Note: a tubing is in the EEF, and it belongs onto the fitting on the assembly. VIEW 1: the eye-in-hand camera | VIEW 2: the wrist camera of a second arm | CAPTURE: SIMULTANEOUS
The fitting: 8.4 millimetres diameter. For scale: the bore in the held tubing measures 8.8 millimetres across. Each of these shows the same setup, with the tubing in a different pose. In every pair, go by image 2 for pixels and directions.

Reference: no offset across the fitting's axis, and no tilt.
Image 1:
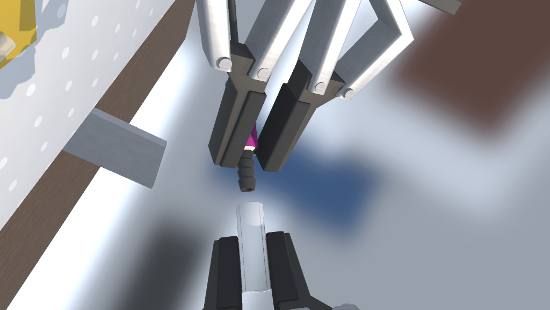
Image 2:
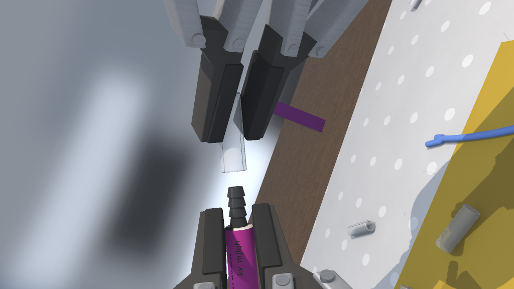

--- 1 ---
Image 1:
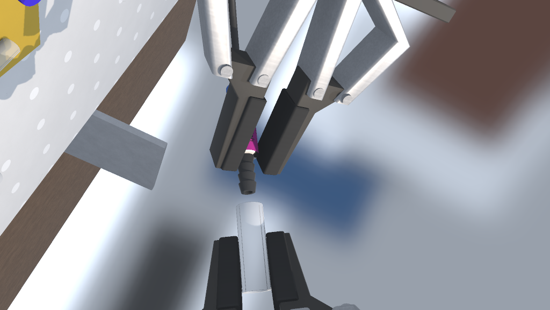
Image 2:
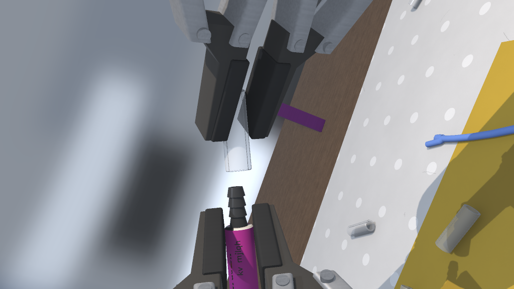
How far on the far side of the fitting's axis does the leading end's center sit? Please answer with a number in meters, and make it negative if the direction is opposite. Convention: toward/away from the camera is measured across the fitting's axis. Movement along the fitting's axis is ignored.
-0.0039
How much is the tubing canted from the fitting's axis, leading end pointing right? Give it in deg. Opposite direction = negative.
0
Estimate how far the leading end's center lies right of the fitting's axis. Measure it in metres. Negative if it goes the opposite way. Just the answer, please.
+0.0021
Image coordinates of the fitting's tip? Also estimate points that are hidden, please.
(235, 186)

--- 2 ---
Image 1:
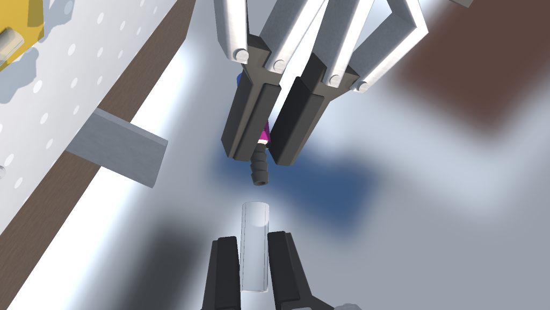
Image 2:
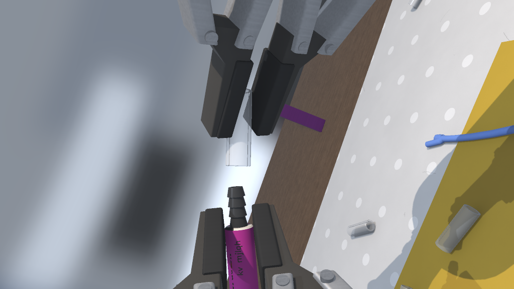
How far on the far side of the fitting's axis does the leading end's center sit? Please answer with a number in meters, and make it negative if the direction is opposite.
+0.0029
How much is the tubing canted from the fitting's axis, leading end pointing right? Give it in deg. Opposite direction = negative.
-6
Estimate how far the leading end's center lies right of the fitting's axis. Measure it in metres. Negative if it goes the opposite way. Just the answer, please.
+0.0021
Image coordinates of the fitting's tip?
(235, 186)

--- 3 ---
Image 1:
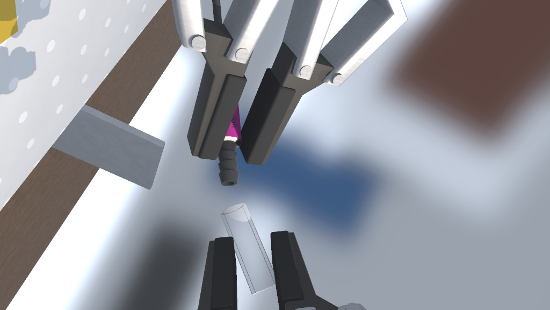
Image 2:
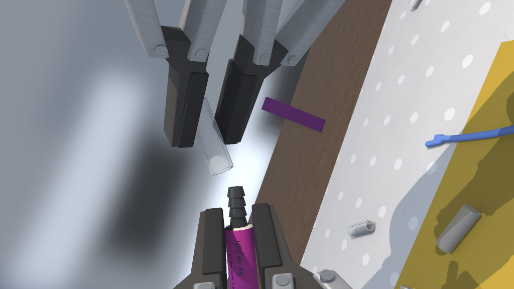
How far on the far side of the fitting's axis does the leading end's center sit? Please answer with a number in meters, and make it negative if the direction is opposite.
+0.0104
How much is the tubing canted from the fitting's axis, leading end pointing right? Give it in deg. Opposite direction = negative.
+17
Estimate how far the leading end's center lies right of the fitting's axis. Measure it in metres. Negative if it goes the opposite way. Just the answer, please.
-0.0053
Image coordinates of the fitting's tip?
(235, 186)
